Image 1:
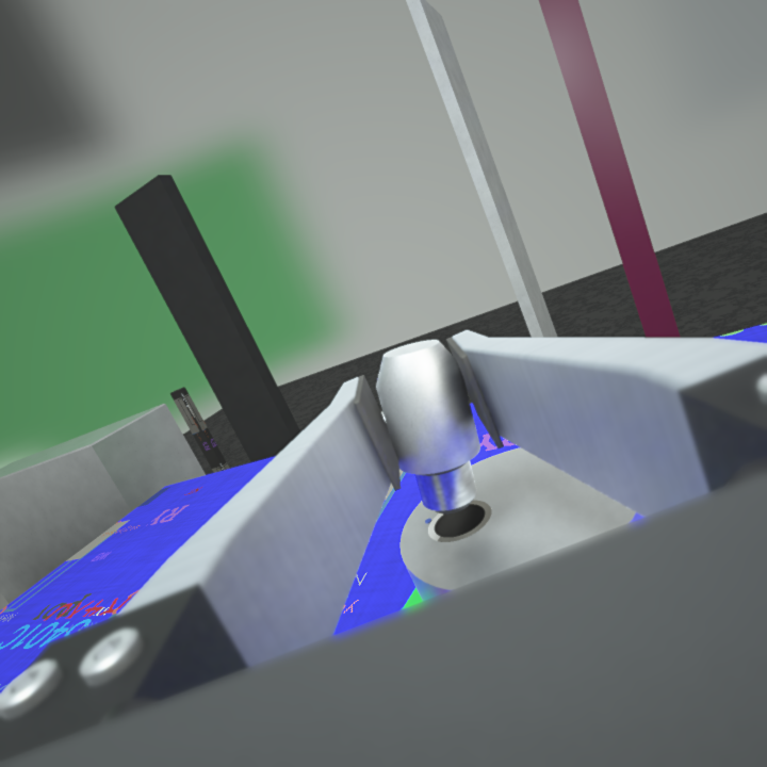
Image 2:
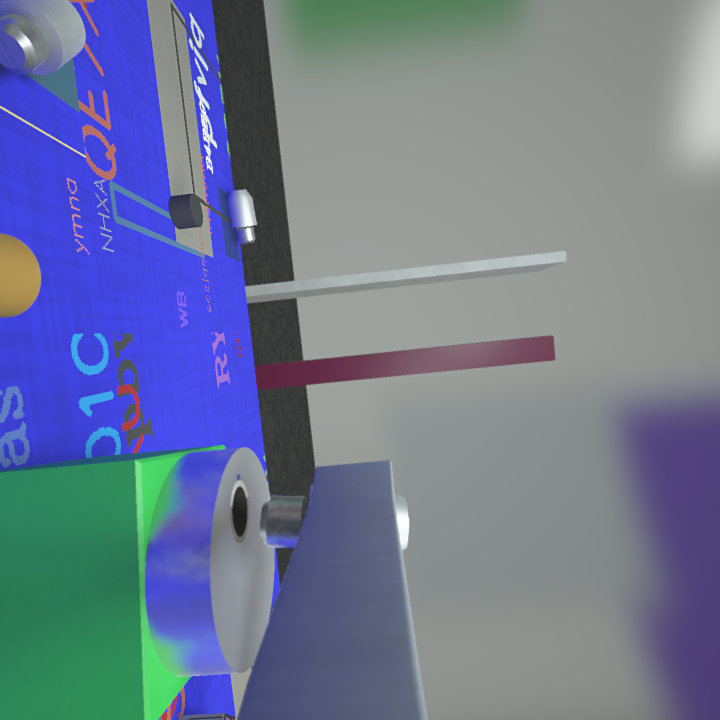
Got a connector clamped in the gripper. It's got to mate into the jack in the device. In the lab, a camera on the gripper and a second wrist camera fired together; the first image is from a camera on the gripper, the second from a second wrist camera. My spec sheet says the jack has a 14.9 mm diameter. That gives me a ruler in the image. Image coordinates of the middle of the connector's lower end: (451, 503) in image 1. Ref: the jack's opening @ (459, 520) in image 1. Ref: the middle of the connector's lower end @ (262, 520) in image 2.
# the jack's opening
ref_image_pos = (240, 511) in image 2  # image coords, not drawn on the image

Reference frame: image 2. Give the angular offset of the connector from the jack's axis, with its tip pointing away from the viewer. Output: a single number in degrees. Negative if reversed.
-7
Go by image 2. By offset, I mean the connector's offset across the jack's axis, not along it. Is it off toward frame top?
No
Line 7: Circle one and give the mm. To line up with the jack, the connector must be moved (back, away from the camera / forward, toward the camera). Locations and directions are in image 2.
Back, away from the camera, 3.3 mm
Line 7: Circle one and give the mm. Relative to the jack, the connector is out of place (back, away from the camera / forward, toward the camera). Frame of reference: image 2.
Forward, toward the camera, 3.3 mm
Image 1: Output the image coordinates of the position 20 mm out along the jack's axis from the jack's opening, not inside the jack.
(431, 457)
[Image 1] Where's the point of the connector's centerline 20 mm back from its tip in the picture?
(433, 433)
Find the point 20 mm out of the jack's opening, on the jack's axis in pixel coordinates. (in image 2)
(304, 505)
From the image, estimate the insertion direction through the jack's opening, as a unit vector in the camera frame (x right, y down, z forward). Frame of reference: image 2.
[-0.99, 0.10, 0.05]
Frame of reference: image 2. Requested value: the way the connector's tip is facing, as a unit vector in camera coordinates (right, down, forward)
[-1.00, -0.03, -0.03]
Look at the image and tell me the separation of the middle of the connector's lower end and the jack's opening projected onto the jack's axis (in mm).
8.0
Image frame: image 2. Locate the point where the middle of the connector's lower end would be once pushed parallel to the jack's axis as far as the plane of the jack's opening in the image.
(236, 523)
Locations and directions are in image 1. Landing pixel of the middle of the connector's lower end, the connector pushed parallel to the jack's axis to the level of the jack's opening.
(462, 528)
